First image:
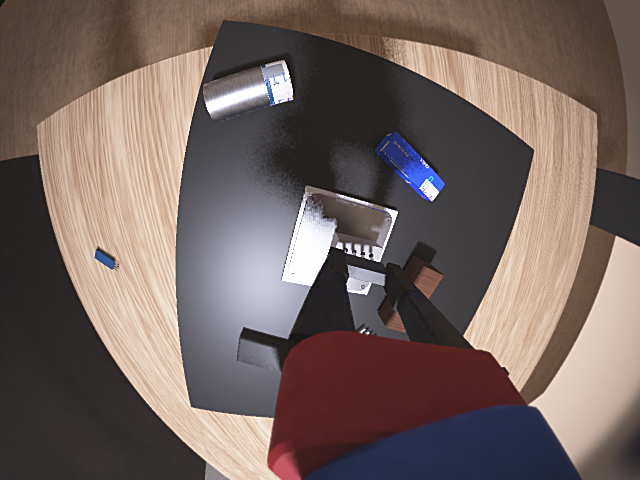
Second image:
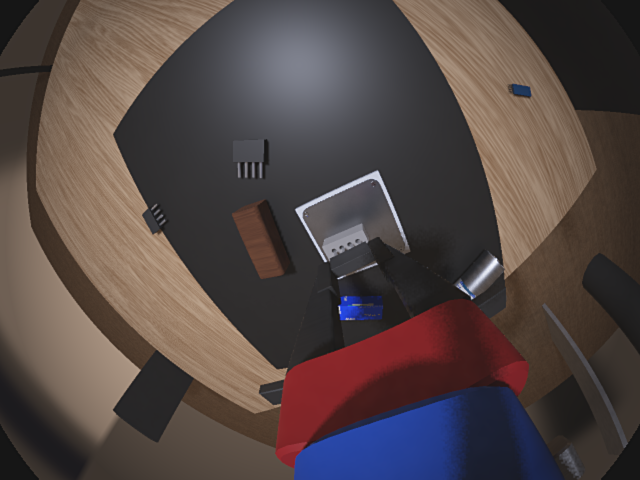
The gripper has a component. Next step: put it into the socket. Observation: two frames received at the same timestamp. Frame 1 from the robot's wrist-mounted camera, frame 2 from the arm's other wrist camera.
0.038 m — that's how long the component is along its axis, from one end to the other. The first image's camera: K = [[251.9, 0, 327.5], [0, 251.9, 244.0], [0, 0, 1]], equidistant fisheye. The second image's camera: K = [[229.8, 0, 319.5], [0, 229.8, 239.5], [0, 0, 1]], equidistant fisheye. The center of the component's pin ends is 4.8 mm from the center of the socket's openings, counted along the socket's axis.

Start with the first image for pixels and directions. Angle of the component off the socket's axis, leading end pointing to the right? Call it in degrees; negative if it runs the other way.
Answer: 10

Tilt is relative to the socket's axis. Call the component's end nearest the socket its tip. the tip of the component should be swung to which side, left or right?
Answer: left
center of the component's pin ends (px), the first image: (358, 255)
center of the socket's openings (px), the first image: (358, 253)
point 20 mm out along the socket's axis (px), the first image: (366, 262)
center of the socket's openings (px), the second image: (345, 246)
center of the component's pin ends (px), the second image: (347, 247)
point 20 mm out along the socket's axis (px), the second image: (344, 256)
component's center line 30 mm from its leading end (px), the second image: (352, 261)
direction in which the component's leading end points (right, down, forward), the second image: [-0.01, -0.32, 0.95]
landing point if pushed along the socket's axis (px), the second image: (347, 245)
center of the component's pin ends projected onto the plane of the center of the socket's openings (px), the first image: (356, 253)

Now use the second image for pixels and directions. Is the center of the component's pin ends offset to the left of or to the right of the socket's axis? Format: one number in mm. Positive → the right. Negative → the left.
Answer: 1

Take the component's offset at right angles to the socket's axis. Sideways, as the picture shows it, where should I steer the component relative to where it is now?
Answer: Further left
